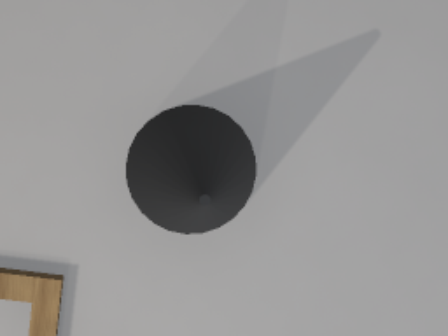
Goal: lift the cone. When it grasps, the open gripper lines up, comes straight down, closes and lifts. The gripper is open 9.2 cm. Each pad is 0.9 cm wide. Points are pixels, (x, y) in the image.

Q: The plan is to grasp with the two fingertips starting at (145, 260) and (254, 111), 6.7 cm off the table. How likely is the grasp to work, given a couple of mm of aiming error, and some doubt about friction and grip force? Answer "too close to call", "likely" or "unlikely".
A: likely
